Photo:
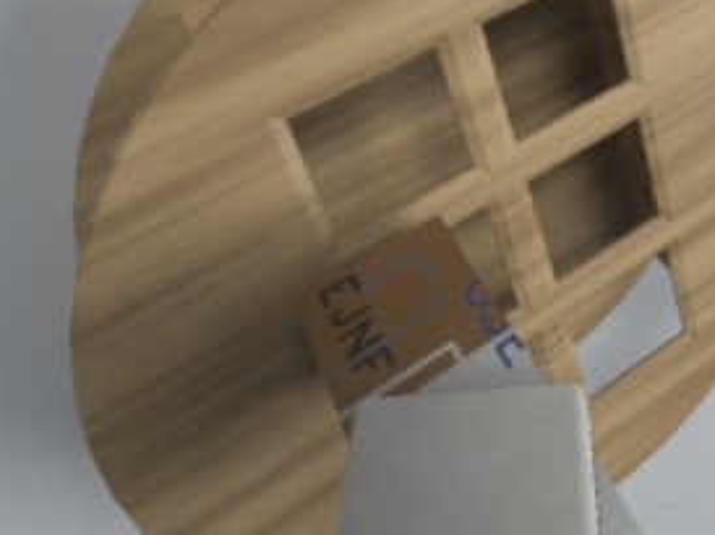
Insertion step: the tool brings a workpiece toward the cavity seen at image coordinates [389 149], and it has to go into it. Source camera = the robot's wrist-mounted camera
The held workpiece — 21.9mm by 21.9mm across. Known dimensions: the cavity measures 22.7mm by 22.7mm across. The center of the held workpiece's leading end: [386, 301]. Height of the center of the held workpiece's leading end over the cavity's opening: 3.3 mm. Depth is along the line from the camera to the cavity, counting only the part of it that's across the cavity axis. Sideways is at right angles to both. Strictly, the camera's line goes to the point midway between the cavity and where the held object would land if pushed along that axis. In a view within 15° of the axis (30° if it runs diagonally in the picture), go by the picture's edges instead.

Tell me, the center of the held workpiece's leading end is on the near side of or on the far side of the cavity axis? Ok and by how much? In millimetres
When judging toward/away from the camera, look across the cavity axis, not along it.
far side, 20 mm
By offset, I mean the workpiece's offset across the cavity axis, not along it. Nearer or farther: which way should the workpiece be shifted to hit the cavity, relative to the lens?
Nearer
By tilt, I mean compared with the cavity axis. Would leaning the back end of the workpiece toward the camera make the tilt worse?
No
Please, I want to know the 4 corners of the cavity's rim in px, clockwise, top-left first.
[286, 122], [438, 48], [477, 171], [339, 249]
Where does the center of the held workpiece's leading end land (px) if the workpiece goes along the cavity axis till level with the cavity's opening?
[379, 286]
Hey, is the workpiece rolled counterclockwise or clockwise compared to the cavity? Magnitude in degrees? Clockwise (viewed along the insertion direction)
0 deg
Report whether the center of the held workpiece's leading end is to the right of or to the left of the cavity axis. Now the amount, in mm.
left, 11 mm
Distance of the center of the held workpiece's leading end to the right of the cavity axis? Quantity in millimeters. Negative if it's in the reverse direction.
-11
